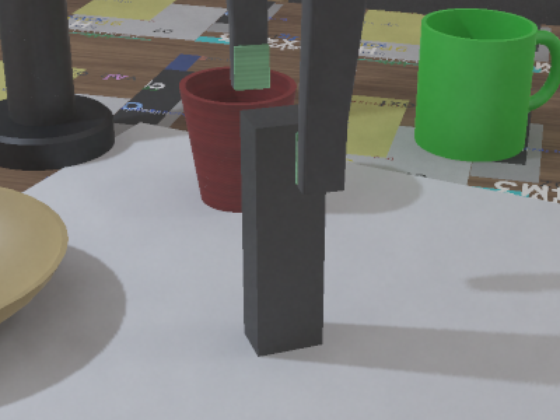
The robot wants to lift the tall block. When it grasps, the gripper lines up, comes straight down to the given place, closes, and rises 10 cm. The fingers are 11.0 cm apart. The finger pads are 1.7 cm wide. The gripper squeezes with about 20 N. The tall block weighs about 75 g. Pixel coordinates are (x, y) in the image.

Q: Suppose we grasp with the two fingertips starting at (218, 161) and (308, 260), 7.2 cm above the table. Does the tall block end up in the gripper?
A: Yes.
